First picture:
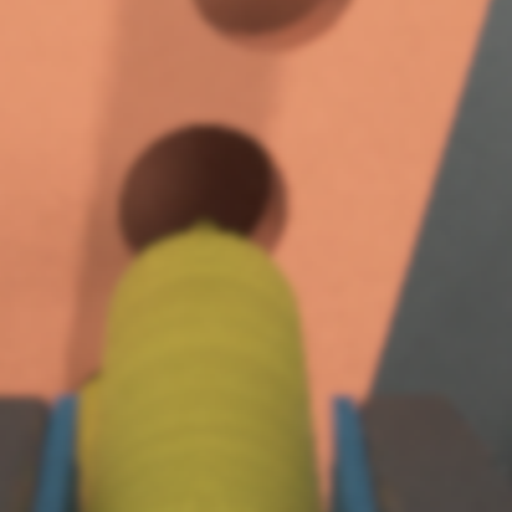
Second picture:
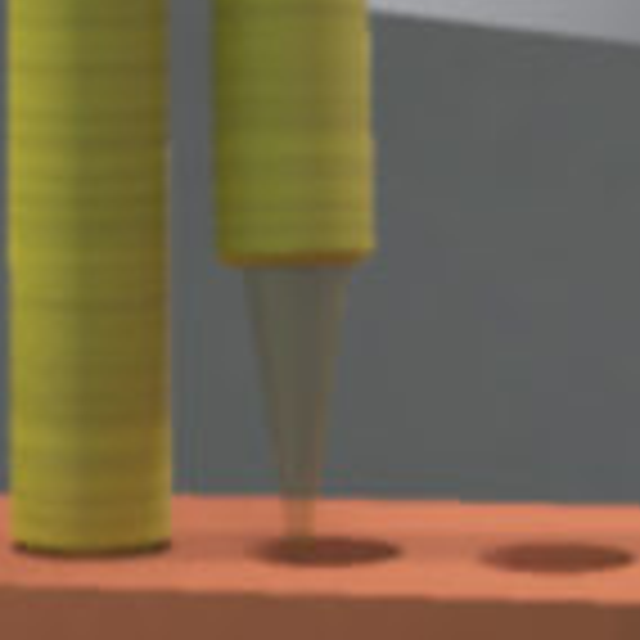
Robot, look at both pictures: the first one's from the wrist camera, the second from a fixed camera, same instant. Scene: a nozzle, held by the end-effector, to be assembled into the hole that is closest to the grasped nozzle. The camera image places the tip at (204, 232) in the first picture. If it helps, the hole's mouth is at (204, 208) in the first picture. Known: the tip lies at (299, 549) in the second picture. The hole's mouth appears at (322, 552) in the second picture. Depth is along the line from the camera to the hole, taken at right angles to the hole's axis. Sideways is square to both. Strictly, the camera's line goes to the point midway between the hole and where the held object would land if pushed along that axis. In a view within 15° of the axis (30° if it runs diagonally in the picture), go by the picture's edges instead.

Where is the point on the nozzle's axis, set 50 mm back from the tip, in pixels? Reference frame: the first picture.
(204, 491)
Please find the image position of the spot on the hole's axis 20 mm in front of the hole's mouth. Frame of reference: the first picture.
(253, 287)
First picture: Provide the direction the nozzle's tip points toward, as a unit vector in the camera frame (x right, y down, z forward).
[0.00, -0.29, 0.96]
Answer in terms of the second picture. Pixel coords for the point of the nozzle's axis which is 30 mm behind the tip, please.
(291, 147)
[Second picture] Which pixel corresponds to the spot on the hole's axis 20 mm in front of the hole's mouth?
(322, 286)
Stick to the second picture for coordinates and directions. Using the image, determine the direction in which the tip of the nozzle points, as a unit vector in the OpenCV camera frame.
[0.02, 1.00, -0.05]
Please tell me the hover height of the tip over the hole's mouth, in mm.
0 mm
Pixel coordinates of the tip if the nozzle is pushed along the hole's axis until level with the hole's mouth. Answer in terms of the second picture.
(299, 552)
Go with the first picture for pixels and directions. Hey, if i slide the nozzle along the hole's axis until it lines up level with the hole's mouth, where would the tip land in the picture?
(204, 231)
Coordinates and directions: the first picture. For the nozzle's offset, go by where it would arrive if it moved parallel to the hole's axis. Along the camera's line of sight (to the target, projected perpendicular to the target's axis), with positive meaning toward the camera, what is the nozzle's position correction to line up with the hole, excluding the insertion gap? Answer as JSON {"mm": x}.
{"mm": 1}
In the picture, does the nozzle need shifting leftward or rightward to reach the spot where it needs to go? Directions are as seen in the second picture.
It needs shifting rightward.
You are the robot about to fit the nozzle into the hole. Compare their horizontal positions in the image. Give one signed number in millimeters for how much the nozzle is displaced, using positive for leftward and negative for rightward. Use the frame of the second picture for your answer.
+2 mm
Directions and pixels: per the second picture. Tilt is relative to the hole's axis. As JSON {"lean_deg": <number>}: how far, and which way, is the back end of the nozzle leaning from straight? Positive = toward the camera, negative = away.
{"lean_deg": -9}
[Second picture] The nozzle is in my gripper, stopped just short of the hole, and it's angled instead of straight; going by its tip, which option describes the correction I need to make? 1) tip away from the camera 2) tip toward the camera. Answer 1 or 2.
1
